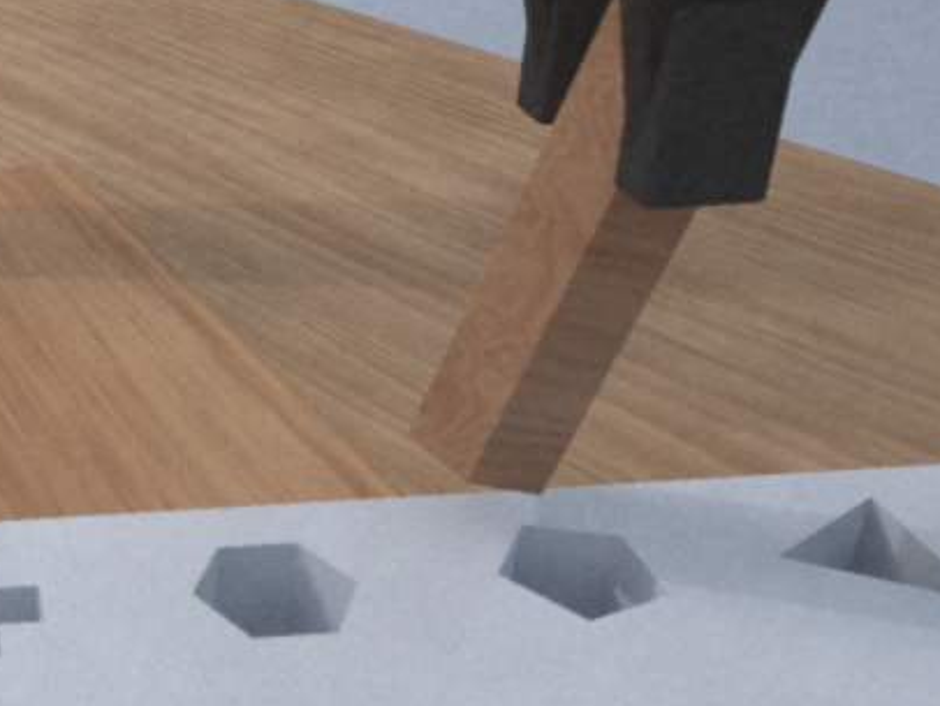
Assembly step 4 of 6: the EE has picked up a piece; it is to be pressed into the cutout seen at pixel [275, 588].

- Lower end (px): (479, 447)
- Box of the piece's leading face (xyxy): [408, 404, 549, 494]
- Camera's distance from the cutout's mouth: 22.1 cm
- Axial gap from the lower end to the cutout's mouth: 10.3 mm
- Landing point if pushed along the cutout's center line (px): (470, 502)
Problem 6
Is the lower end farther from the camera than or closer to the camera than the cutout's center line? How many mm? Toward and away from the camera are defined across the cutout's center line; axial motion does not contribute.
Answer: 30.9 mm farther
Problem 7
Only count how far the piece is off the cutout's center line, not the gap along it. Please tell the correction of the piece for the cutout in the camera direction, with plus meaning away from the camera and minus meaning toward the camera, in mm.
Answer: -30.9 mm
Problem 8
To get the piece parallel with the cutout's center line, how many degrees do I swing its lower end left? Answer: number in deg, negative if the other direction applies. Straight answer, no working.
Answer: -15
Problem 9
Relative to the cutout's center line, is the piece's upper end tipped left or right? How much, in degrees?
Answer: 15 degrees right
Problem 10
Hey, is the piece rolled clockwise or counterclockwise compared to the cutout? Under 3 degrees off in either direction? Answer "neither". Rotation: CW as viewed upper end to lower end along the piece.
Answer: neither
